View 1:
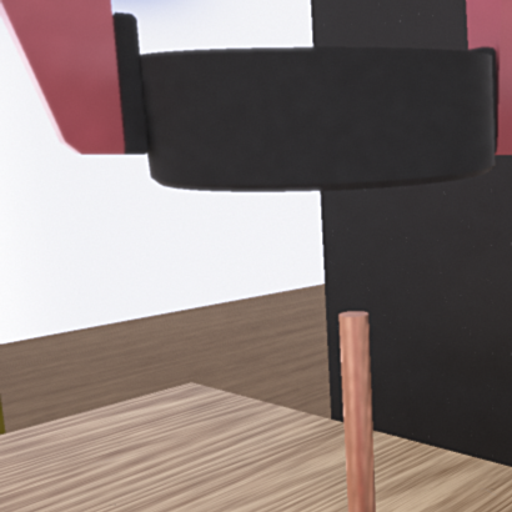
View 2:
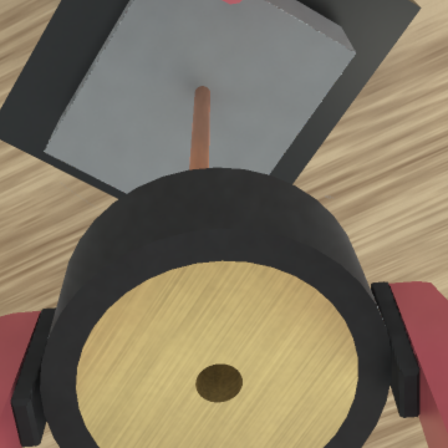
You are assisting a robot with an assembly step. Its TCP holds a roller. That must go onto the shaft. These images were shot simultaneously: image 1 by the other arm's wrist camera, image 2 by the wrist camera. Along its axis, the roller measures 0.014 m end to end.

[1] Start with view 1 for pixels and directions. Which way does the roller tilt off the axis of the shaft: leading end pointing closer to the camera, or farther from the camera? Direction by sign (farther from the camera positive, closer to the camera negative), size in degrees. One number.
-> +3
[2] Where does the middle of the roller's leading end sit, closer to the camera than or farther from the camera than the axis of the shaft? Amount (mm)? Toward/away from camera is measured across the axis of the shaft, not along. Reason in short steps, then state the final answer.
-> View 1: leading end at (332, 173), shaft at (353, 314)
View 2: leading end at (213, 299), shaft at (196, 231)
Let g be the gap along the axis, d the offset away from view 1's camera, and s the offset to the right in view 1
s ≈ -2.0 mm
In view 1 it looks 18.5 mm out along the axis: 0.98 g + 0.21 d = 18.5
In view 2 it looks 9.0 mm out along the axis: 0.6 g + 0.78 d - 0.18 s = 9.0
Solving: g = 19.8 mm, d = -4.1 mm
Answer: closer, 4.1 mm
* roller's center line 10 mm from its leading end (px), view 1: (325, 94)
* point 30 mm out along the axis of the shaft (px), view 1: (344, 95)
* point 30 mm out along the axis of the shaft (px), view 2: (189, 380)
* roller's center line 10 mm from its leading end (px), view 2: (217, 354)
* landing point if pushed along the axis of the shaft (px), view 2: (213, 213)
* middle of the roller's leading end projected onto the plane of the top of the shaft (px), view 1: (339, 321)
